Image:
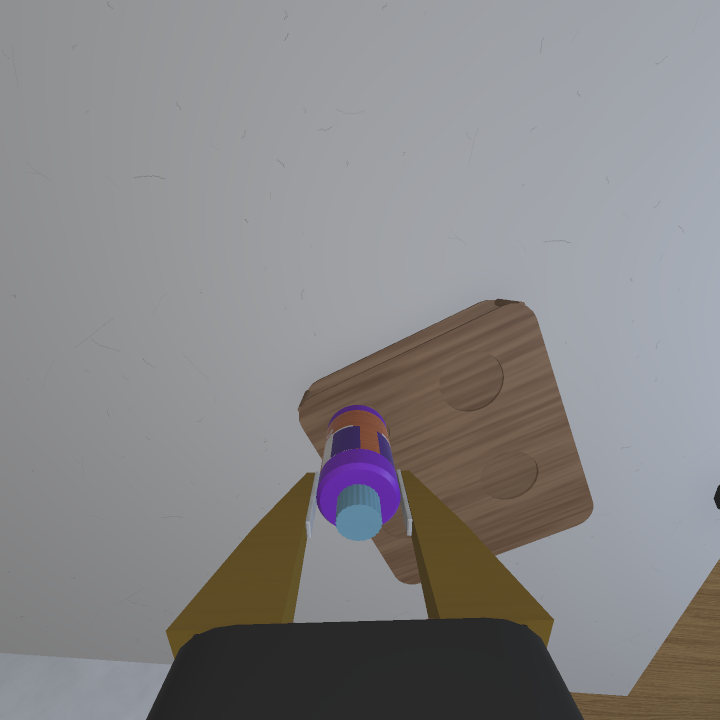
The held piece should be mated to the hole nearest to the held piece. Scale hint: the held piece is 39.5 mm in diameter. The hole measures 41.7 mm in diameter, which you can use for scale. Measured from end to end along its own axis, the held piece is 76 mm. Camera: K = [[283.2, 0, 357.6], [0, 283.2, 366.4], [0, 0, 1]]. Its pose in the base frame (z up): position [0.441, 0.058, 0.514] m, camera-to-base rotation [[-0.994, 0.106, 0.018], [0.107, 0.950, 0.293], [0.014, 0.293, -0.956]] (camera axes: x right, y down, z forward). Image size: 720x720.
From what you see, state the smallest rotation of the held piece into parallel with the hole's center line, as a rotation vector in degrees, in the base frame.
[1, 0, 0]
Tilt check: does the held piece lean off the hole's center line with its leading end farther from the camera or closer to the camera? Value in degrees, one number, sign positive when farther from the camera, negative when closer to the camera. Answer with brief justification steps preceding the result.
If it were straight, the held piece would be seen about 30° from end-on
It's seen about 30° from end-on
Its tail end leans 30 - 30 = 0°
So: 0
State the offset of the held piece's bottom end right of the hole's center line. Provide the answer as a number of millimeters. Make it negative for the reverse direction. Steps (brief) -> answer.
Leading end at (357, 430), hole at (359, 432)
Gap along the axis ≈ 0.3 mm
Pushed straight in, it lands at (357, 429)
Its miss has a component of 2.2 px left
Scale that way ≈ 1.47 px/mm
Offset = 2.2 / 1.47 = 1.5 mm
So: -1.5
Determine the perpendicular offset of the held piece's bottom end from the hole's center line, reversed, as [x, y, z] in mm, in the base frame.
[-1.3, 2.1, 0.0]
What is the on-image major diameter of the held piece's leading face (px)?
52 px
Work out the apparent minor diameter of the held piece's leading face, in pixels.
46 px
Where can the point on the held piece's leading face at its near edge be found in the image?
(356, 406)
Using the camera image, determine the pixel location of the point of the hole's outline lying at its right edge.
(389, 431)
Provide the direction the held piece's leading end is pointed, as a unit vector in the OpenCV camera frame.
[-0.01, -0.30, 0.95]
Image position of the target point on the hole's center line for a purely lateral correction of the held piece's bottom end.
(359, 432)
